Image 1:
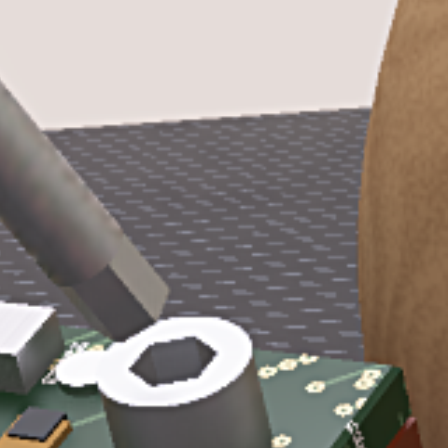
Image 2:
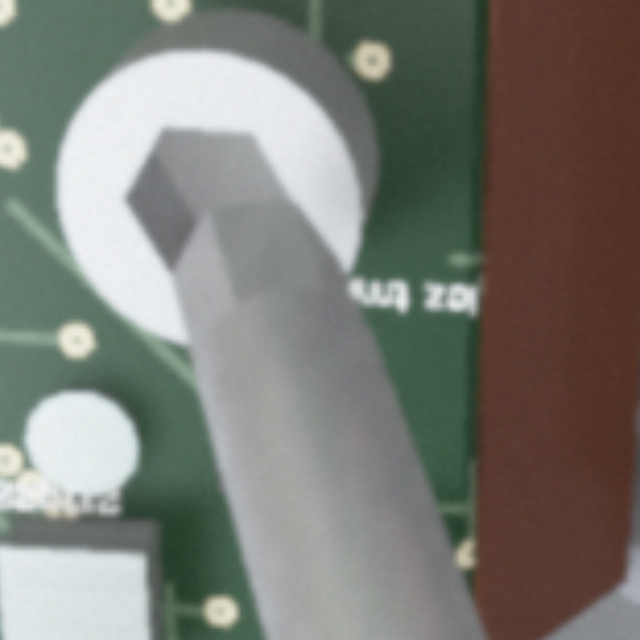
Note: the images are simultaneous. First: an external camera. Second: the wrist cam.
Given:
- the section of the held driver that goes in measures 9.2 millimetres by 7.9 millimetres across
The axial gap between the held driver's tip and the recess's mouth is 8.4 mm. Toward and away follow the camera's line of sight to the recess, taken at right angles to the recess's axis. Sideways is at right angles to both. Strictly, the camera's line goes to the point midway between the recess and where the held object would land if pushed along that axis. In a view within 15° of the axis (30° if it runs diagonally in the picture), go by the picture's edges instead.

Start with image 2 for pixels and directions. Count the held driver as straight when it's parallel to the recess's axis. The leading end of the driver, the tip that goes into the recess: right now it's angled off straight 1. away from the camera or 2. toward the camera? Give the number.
2
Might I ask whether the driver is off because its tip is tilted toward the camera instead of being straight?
Yes
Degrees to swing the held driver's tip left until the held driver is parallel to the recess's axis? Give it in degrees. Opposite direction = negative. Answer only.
-21
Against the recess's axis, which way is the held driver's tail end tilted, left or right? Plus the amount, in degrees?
right, 21°
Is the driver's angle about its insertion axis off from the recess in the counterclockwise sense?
Yes.
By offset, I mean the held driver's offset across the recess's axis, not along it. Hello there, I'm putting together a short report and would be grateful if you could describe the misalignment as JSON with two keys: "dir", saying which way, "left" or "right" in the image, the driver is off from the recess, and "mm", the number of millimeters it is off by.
{"dir": "right", "mm": 3.5}
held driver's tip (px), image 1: [135, 314]
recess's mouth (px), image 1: [173, 361]
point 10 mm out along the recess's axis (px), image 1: [153, 283]
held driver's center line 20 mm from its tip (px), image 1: [33, 190]
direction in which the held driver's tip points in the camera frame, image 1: [0.58, 0.65, 0.49]
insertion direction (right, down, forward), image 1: [0.26, 0.83, 0.48]
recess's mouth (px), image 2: [210, 205]
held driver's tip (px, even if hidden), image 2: [255, 264]
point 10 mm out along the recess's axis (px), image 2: [183, 256]
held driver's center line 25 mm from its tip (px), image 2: [345, 545]
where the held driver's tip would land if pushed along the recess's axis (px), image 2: [274, 221]
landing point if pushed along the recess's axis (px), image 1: [152, 379]
